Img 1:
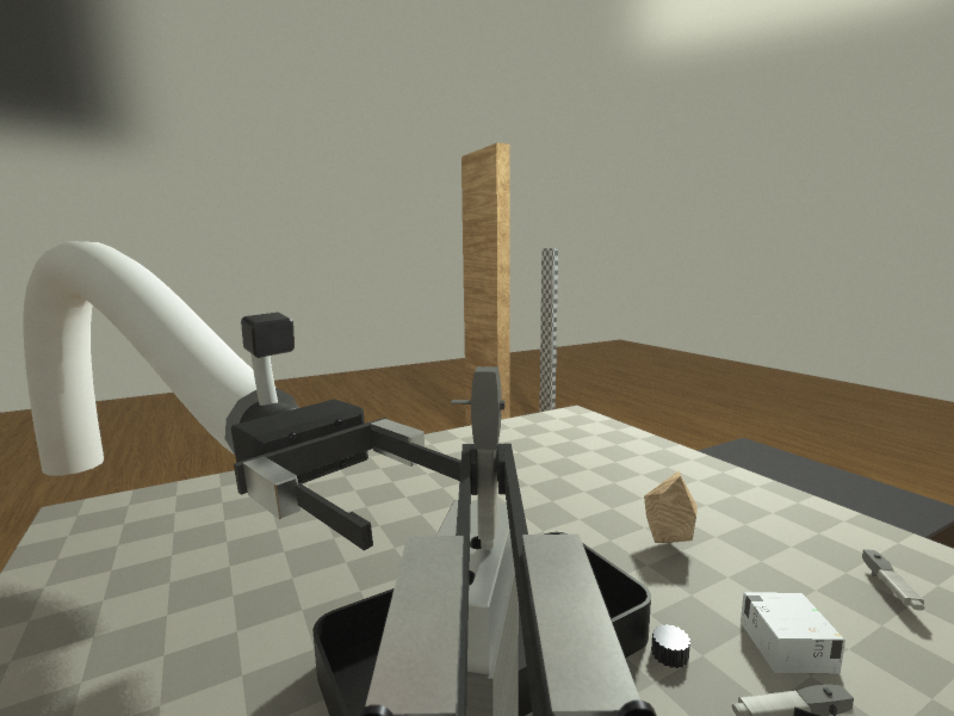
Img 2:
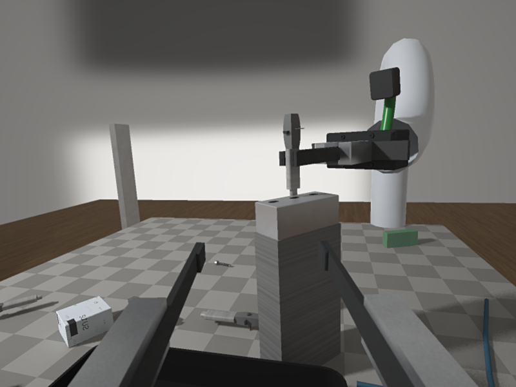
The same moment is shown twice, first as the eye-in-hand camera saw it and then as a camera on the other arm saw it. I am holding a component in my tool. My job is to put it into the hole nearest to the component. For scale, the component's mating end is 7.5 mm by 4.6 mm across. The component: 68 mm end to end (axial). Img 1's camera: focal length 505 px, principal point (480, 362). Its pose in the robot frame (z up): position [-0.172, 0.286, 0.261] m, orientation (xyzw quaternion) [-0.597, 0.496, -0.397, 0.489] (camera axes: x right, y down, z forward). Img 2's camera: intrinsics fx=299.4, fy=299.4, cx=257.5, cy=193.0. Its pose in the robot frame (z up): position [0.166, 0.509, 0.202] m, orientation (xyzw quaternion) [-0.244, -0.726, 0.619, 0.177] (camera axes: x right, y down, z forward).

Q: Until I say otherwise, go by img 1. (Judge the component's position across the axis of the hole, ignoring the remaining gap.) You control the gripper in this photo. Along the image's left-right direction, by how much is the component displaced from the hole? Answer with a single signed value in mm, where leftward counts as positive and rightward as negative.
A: -4 mm

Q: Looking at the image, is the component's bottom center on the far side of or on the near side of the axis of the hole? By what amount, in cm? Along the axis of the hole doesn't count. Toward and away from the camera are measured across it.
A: Near side, 0.4 cm

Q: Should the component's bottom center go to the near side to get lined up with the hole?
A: No

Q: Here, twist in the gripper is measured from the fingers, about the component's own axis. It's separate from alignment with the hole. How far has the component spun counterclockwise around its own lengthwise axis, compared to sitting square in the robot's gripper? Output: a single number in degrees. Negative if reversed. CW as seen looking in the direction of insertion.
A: -9

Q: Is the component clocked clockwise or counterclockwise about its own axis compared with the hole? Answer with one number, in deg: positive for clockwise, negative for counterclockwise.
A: -3
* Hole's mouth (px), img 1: (478, 542)
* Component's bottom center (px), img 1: (487, 544)
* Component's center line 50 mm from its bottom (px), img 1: (486, 418)
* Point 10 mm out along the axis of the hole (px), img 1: (477, 518)
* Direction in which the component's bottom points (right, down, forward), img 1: [0.01, 0.98, 0.20]
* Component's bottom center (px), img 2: (293, 195)
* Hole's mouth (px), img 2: (294, 197)
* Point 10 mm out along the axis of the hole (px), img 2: (294, 186)
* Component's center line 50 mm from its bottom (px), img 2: (292, 136)
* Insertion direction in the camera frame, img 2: [0.04, 0.98, 0.17]
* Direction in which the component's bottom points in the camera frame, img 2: [0.05, 0.98, 0.17]
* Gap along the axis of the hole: 0.1 cm
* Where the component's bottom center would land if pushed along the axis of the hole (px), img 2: (293, 196)
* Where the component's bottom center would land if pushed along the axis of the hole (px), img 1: (487, 547)
